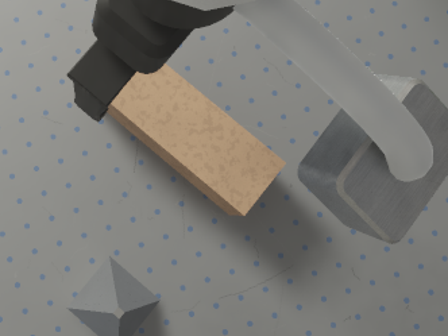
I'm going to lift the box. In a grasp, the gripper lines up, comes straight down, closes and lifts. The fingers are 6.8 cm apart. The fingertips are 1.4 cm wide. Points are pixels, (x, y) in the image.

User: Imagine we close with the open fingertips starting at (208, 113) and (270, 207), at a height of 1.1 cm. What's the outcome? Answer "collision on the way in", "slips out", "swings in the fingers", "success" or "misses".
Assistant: collision on the way in
